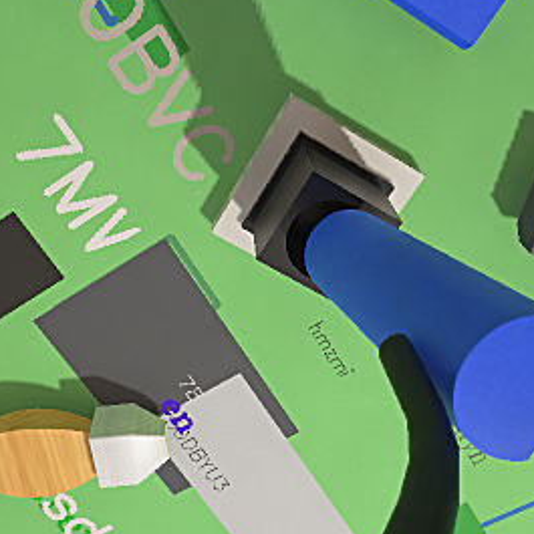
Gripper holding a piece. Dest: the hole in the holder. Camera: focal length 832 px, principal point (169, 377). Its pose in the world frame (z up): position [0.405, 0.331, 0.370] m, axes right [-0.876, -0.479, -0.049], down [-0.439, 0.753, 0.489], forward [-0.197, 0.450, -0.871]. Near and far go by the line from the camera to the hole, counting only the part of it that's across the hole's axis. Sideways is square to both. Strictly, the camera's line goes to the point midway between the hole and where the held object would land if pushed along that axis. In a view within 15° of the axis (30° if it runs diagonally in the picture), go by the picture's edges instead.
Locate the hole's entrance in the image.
(328, 241)
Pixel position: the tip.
(347, 253)
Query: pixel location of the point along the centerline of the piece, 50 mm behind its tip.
(429, 314)
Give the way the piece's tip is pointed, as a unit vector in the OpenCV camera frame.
[-0.06, -0.34, 0.94]
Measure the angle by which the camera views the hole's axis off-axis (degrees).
21.4°
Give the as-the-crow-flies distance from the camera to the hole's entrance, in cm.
19.4 cm
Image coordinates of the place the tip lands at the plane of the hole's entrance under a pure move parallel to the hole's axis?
(342, 239)
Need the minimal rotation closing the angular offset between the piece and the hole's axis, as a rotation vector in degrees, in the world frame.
[-11, 1, 0]
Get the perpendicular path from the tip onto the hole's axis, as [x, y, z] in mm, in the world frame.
[2.4, 2.0, 0.0]
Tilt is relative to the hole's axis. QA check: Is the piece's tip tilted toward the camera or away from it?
The tip is tilted 6.4° away from the camera.
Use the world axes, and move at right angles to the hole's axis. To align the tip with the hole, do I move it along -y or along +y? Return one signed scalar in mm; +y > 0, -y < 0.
2.0
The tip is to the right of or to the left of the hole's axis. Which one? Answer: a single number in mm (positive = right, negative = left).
3.1
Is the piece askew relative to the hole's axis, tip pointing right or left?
left
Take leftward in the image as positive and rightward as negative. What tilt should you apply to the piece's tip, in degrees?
-9.5°
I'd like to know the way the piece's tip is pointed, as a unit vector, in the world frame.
[0.01, 0.20, -0.98]
